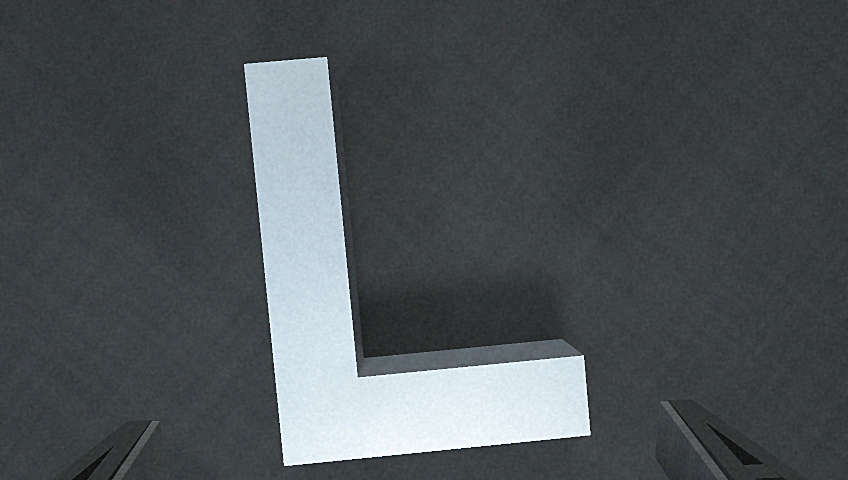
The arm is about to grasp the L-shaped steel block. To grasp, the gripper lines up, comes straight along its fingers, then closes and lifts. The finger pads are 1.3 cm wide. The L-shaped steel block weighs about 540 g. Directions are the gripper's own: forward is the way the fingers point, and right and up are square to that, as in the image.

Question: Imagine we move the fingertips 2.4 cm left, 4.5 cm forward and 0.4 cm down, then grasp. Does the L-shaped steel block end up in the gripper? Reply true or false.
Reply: false
